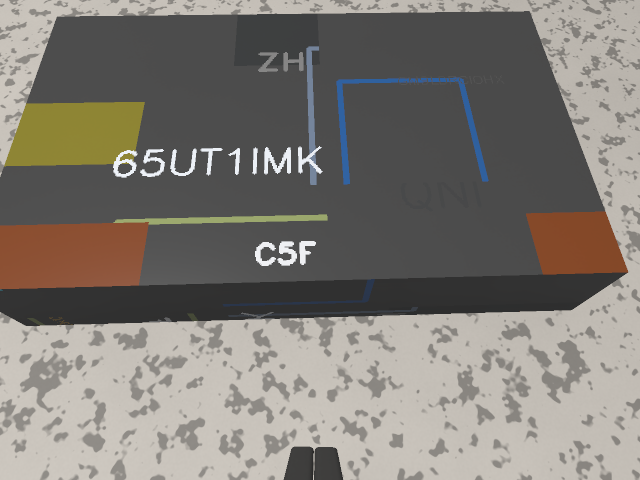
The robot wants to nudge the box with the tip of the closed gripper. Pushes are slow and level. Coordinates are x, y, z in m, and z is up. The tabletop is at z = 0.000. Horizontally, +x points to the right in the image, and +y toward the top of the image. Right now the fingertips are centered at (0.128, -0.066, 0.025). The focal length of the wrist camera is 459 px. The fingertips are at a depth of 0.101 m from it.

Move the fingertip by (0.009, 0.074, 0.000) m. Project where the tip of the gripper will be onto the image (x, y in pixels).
(345, 186)

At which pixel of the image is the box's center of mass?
(299, 155)

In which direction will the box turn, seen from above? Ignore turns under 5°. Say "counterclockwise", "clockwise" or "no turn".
counterclockwise

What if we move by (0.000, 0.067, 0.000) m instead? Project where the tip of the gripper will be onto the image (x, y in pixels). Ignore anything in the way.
(315, 206)

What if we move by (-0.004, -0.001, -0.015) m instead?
(297, 472)
